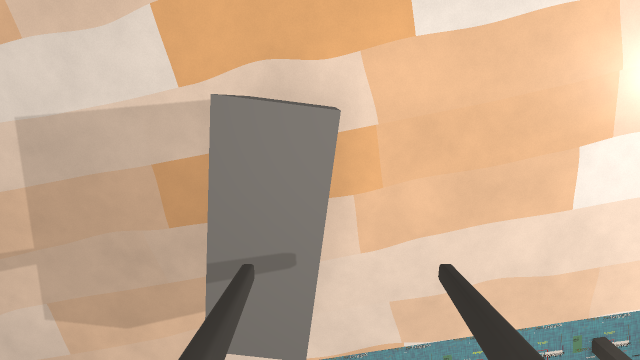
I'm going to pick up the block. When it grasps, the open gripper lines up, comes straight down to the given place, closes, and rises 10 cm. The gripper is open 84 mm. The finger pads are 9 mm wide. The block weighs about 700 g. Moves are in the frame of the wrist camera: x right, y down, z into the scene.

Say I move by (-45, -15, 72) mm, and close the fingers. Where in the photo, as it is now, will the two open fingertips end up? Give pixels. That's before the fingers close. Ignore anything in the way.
(213, 218) and (333, 218)

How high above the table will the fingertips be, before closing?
35 mm

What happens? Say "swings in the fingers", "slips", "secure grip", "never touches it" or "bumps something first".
secure grip

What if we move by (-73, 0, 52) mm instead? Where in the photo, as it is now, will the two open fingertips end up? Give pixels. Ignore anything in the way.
(158, 245) and (290, 245)

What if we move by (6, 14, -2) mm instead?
(266, 303) and (453, 303)

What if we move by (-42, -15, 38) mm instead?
(196, 225) and (339, 225)

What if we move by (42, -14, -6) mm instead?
(347, 243) and (542, 243)
